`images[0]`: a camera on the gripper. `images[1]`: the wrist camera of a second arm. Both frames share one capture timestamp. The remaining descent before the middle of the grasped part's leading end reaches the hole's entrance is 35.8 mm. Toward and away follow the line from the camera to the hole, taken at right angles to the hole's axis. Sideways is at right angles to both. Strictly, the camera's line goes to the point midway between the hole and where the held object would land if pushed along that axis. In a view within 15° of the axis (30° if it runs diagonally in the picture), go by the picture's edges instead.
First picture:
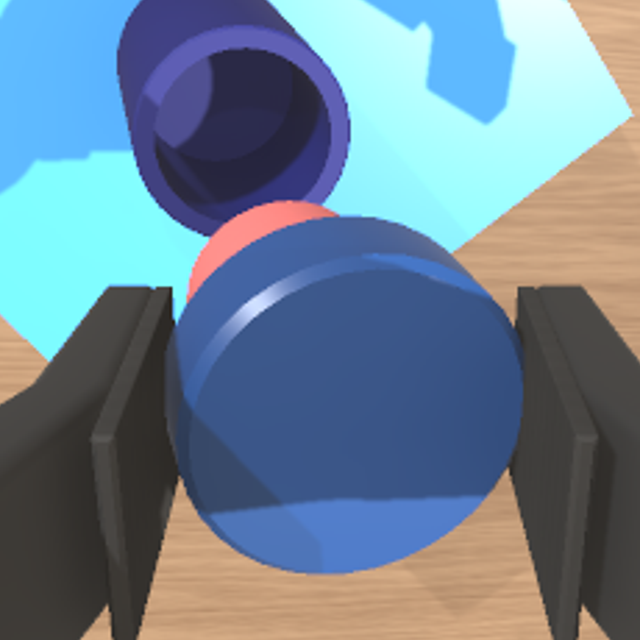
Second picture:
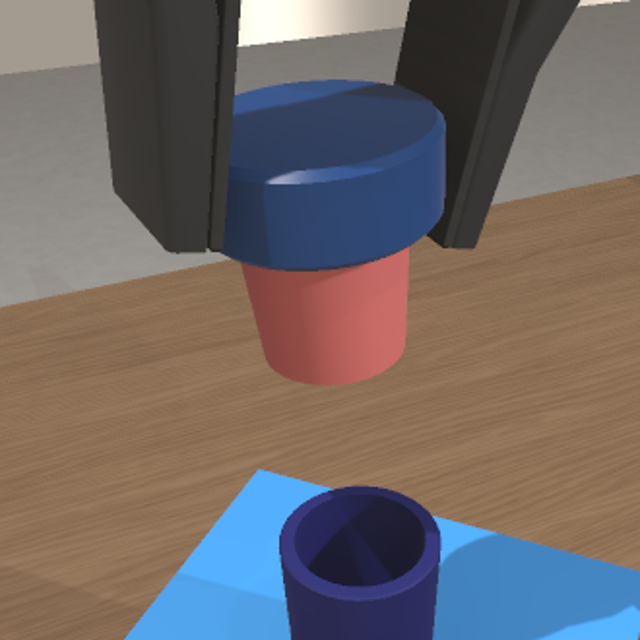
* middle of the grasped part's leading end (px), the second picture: [334, 344]
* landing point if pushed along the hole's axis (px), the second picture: [342, 511]
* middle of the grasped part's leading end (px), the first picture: [283, 294]
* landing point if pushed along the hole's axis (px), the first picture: [240, 194]
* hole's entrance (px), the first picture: [244, 139]
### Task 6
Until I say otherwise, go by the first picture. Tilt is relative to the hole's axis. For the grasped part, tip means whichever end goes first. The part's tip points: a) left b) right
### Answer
a
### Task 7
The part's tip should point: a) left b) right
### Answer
b
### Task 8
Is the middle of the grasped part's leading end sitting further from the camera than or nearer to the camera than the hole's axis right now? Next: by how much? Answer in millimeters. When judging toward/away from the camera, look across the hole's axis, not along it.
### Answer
7.1 mm further
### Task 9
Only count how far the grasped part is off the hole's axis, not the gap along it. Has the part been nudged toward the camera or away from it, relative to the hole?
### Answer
Away from it
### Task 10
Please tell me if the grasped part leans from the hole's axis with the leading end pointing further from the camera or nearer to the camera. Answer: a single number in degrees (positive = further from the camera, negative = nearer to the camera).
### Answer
-2
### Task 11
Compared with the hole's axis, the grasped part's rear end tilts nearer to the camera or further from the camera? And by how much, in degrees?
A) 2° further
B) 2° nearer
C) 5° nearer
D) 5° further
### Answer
A
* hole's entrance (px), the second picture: [360, 537]
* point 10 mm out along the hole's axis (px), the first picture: [254, 160]
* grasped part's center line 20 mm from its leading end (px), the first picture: [329, 373]
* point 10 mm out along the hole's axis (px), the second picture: [359, 497]
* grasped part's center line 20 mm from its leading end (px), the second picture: [320, 214]
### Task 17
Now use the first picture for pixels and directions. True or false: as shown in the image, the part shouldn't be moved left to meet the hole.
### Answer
True
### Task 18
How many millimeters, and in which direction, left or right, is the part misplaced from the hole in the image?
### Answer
3.8 mm, left
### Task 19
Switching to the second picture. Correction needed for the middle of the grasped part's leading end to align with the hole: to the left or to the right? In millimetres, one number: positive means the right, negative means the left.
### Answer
3.2
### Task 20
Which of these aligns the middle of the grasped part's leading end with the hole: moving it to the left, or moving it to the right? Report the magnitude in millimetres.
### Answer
3.2 mm right
